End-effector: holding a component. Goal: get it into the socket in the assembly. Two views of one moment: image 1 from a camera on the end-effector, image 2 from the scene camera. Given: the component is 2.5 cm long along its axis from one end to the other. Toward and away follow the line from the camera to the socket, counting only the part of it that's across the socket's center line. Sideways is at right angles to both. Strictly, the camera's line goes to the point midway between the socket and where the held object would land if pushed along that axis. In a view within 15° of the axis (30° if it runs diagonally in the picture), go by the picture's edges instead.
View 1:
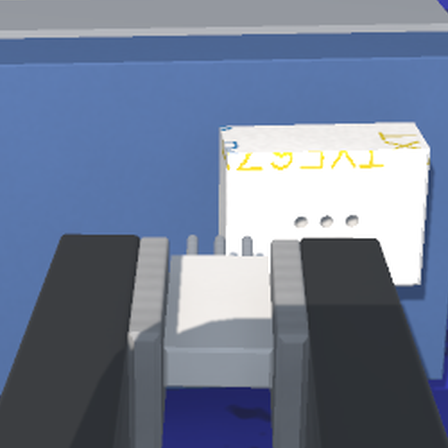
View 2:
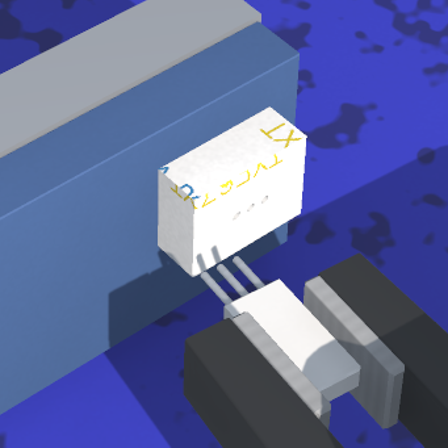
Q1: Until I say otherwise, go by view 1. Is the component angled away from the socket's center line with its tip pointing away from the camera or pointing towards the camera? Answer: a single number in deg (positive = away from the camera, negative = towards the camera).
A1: +2

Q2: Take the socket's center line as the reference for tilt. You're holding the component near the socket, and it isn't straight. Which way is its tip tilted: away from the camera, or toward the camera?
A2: away

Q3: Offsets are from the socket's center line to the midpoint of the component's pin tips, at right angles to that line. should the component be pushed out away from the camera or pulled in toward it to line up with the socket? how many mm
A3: pushed out away from the camera, 4.7 mm

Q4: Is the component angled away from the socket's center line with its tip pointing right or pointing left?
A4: right

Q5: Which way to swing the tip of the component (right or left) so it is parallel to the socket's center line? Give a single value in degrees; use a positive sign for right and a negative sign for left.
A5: -6

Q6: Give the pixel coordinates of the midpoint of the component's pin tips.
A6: [220, 240]

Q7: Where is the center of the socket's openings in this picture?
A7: [327, 222]

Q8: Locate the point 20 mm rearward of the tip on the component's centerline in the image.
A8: [218, 341]

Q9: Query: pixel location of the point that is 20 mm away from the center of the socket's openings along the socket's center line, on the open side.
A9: [364, 316]

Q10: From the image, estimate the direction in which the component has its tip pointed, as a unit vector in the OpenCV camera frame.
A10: [0.00, -0.41, 0.91]

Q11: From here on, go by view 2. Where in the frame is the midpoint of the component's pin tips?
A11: [219, 266]

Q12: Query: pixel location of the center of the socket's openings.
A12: [251, 208]

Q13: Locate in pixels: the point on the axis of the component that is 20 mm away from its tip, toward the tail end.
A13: [311, 367]

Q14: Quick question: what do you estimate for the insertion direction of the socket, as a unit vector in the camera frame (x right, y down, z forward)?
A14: [-0.61, -0.49, 0.62]

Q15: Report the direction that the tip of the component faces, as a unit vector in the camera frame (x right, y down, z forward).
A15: [-0.53, -0.53, 0.66]

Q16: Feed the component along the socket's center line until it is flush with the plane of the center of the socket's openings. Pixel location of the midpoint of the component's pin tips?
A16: [188, 238]

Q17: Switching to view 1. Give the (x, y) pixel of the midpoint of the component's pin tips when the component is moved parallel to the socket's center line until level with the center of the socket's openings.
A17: [213, 212]

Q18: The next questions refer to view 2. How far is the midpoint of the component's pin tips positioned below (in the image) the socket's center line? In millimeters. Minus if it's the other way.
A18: +8.6
